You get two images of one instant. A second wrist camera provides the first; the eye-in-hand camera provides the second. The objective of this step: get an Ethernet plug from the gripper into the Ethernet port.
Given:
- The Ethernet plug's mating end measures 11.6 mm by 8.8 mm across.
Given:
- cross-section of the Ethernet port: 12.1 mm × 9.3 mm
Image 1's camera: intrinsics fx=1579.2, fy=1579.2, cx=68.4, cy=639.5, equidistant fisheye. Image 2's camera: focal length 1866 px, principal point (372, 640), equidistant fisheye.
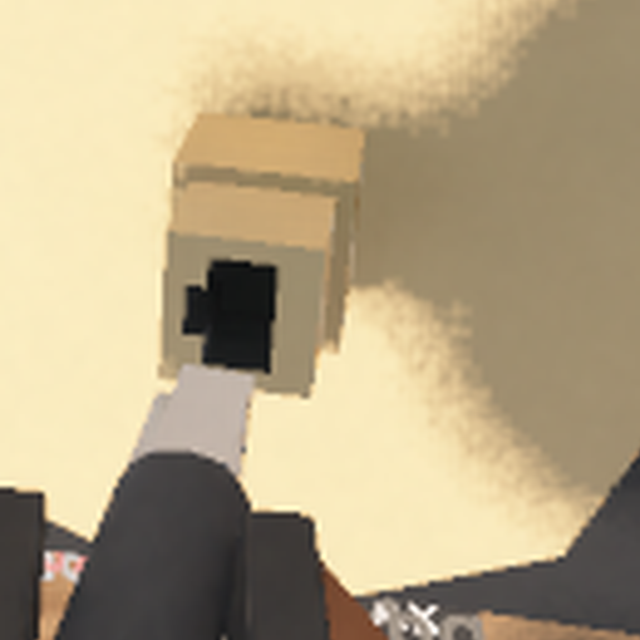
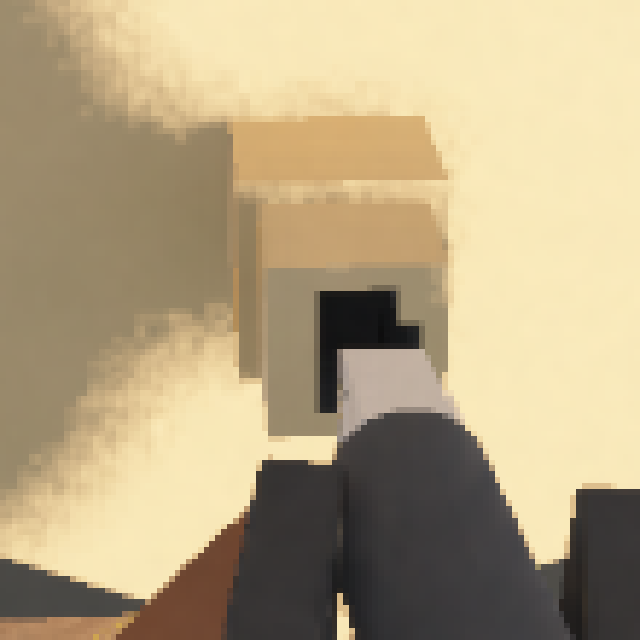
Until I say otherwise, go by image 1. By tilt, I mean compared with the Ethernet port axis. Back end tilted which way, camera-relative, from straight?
Away from the camera.

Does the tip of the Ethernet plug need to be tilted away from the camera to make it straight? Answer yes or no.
yes

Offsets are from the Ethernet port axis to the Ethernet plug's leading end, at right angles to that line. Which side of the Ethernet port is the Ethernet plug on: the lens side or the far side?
the far side

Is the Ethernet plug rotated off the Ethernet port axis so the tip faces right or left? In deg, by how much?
Right, 1°
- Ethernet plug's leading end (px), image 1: (213, 421)
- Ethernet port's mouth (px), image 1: (239, 316)
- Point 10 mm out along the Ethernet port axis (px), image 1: (226, 357)
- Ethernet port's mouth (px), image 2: (357, 352)
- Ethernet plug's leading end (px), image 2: (378, 417)
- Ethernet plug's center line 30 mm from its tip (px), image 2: (440, 591)
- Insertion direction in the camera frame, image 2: [-0.10, -0.55, 0.83]
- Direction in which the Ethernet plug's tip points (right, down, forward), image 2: [-0.13, -0.48, 0.87]
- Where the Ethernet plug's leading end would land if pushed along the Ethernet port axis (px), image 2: (356, 323)
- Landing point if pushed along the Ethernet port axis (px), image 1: (238, 341)
